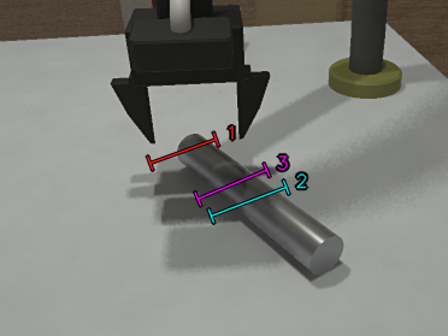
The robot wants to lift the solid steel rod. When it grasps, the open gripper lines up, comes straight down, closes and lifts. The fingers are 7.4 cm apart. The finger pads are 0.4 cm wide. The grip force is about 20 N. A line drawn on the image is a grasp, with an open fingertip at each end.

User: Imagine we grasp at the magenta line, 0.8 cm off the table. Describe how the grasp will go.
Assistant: It swings in the fingers, since they grip too far from its center of mass.
